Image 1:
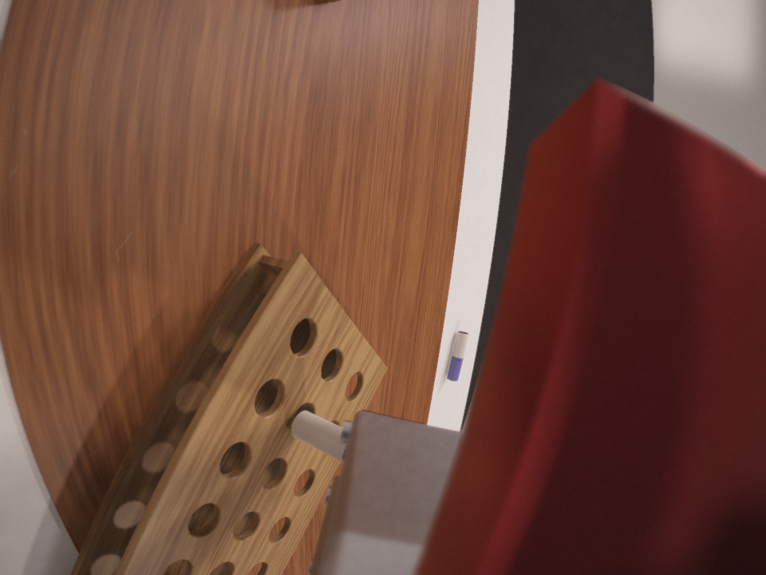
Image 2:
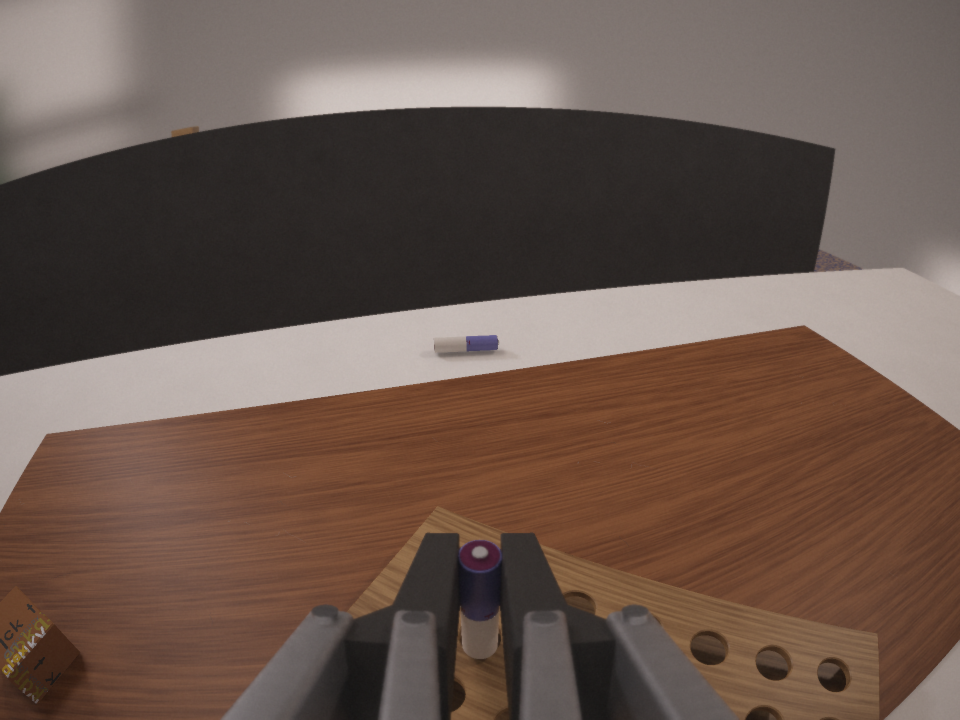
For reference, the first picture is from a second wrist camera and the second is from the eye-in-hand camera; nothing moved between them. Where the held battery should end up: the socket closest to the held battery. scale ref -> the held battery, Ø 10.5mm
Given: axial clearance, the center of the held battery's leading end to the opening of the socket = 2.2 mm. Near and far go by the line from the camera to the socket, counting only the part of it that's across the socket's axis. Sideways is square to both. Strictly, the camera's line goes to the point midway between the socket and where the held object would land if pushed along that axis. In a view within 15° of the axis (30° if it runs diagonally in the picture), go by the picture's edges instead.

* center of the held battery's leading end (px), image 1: [300, 423]
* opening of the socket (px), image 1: [303, 419]
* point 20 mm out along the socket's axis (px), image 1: [348, 441]
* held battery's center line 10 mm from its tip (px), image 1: [322, 435]
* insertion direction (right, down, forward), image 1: [-0.85, -0.21, 0.48]
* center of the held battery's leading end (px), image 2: [479, 644]
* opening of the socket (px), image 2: [480, 635]
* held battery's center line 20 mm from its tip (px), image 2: [479, 609]
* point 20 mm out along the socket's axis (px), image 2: [480, 600]
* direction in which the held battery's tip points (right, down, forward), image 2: [0.00, 0.88, 0.47]
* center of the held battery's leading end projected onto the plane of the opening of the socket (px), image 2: [479, 648]
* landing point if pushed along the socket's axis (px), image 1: [295, 421]
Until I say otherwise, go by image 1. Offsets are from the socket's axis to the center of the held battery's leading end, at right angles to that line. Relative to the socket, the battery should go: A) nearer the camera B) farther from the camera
B
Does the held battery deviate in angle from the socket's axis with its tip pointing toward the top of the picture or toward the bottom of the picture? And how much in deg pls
0°
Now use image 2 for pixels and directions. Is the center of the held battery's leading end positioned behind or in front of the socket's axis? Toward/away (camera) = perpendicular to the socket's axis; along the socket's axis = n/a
in front
